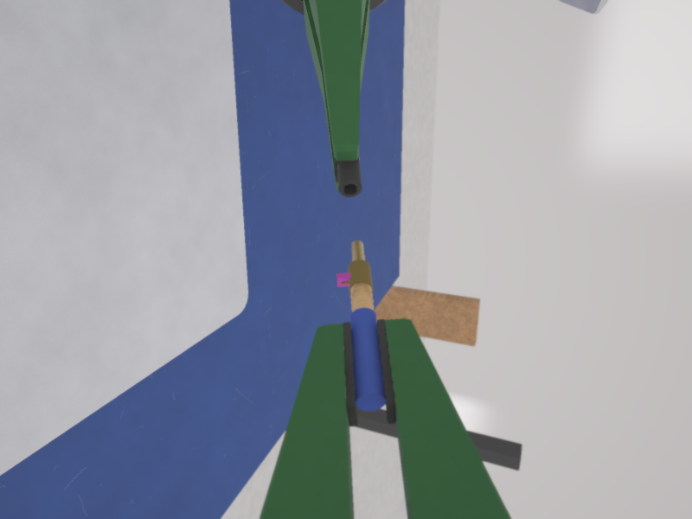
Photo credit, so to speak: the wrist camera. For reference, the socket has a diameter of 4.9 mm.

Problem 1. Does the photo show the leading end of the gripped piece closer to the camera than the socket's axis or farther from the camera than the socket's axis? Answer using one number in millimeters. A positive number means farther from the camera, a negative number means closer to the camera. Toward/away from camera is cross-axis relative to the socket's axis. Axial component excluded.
15.1
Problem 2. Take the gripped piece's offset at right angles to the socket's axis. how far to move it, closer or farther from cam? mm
closer, 15.1 mm
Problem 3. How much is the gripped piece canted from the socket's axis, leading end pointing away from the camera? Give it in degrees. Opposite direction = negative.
11
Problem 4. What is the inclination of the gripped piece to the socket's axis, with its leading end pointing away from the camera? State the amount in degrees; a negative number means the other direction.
11
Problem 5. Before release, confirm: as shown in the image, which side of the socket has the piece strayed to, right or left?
Right
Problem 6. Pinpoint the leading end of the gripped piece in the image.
[357, 244]
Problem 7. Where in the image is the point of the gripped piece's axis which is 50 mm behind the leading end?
[367, 361]
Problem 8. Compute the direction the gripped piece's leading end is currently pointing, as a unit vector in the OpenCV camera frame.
[-0.04, -0.66, 0.75]
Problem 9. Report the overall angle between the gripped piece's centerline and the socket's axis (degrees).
11 degrees
